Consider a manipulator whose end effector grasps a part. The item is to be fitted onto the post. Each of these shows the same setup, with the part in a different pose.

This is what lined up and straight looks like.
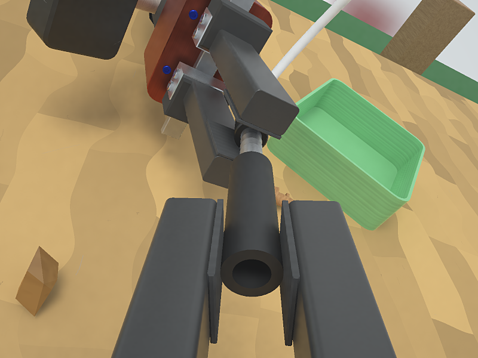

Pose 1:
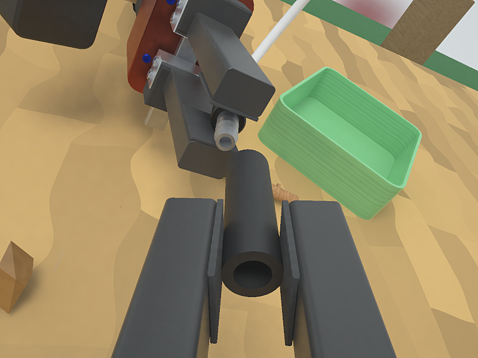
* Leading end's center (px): [247, 167]
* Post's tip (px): [225, 142]
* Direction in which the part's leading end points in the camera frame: [0.00, -0.51, 0.86]

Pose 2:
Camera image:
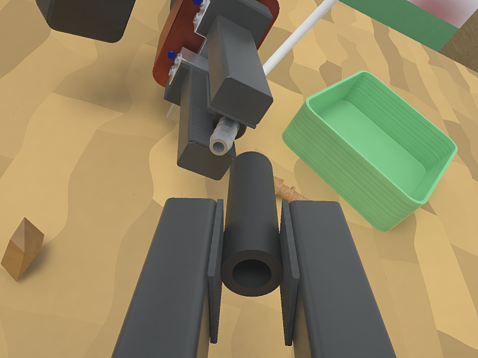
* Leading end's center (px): [251, 169]
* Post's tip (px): [218, 147]
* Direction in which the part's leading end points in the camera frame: [0.03, -0.49, 0.87]
